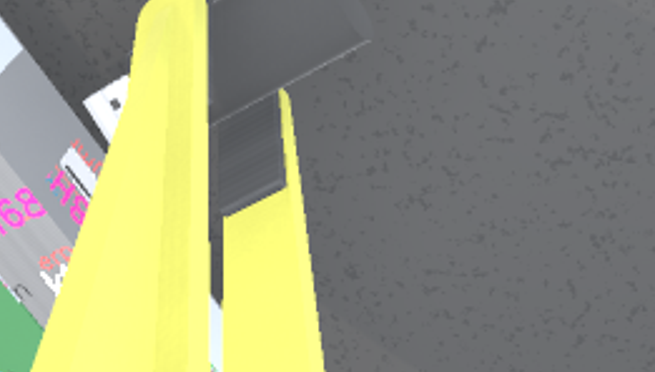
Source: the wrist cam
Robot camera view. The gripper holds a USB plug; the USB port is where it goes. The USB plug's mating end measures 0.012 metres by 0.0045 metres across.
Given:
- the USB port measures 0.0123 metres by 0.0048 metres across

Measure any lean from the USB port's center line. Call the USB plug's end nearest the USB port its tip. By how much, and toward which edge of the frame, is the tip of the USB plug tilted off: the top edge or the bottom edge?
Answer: 2° toward the bottom edge
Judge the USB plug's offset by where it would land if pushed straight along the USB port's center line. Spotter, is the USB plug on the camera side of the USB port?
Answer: No
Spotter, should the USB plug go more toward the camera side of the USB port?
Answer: Yes
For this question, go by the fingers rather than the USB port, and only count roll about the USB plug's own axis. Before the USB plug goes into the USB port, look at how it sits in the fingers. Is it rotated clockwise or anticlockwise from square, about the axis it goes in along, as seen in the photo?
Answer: It's rotated clockwise from square.
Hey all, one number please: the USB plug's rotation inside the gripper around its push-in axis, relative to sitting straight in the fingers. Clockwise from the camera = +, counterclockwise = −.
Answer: 25°
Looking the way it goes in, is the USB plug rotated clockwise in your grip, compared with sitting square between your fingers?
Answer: Yes
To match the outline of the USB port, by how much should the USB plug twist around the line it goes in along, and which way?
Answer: Anticlockwise, 10°.
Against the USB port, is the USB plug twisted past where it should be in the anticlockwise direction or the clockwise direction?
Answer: clockwise
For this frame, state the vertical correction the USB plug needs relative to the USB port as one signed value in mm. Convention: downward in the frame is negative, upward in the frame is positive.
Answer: -7.6 mm
